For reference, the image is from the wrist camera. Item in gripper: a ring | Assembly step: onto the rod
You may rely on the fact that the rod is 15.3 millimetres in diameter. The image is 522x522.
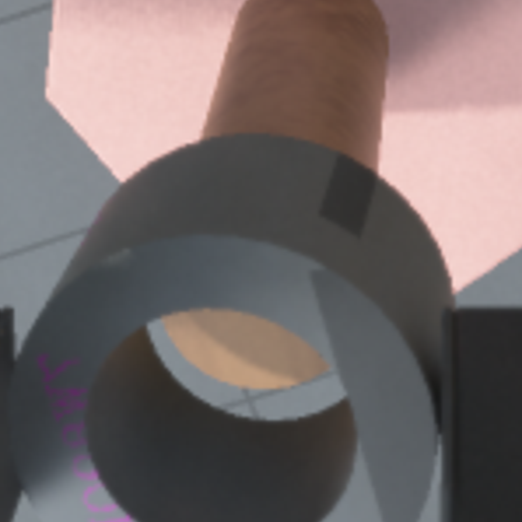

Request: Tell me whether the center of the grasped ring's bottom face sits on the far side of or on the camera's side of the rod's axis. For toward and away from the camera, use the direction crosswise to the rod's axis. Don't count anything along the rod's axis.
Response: camera's side
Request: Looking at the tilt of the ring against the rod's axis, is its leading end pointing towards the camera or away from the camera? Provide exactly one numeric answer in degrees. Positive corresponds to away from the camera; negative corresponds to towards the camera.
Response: 0.4
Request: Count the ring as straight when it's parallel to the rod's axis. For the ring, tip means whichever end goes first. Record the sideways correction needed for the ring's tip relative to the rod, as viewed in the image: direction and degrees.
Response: Left, 5.2°
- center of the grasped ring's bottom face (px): [264, 310]
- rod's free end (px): [262, 296]
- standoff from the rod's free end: 10.6 mm
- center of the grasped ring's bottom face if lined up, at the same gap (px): [247, 380]
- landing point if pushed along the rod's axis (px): [279, 230]
